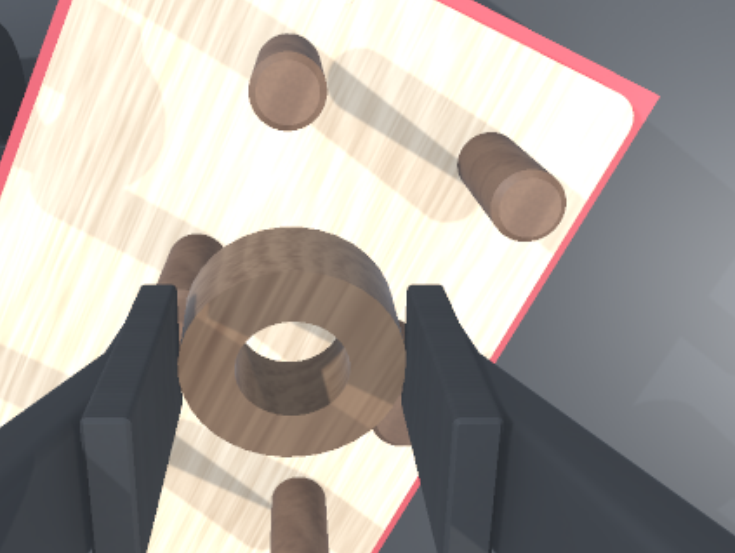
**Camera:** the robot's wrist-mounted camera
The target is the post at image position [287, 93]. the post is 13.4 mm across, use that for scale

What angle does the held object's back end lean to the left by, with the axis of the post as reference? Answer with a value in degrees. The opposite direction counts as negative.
-2
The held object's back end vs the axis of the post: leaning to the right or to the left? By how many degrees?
right, 2°
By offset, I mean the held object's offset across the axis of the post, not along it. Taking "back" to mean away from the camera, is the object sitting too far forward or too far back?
too far back
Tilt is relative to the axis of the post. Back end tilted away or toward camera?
away
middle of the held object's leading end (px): [289, 318]
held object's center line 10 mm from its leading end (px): [291, 354]
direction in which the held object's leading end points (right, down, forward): [-0.03, -0.49, 0.87]
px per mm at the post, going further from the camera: 6.0
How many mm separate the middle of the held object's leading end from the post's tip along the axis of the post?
Can't tell exactly from nearly end-on: roughly 3 to 19 mm. A side view would settle it.
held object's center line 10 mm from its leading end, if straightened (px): [289, 345]
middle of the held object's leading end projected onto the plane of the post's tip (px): [289, 282]
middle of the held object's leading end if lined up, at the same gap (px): [287, 110]
